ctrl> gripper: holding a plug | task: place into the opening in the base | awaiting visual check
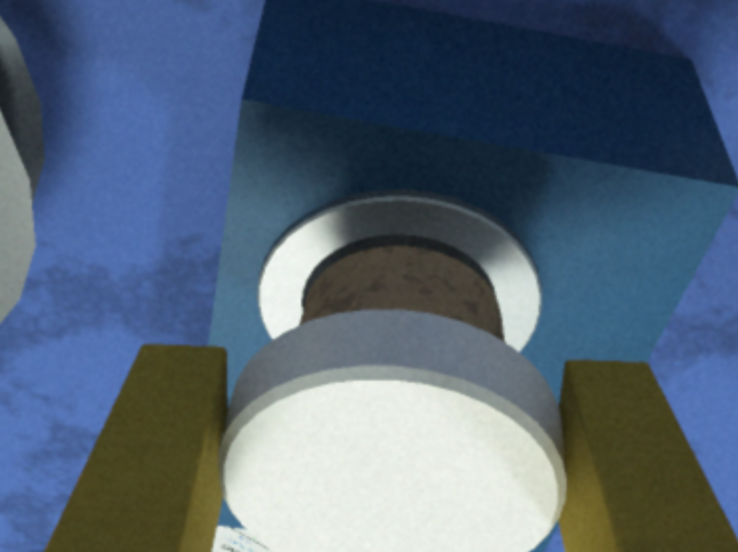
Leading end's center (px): (402,321)

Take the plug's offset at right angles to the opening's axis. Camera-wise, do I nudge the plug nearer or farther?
farther

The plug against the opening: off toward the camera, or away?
toward the camera
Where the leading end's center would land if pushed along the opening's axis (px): (403,262)
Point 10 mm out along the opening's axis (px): (397,359)
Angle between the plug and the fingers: 13°
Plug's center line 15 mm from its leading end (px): (395,409)
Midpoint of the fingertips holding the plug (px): (392,416)
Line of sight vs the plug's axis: 45°
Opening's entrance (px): (399,307)
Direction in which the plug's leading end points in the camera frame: [0.07, -0.60, 0.80]

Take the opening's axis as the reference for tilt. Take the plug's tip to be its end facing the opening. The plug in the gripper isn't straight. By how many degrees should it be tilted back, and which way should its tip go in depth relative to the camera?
2°, tip toward the camera

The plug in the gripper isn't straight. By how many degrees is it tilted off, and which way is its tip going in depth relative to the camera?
2°, tip away from the camera
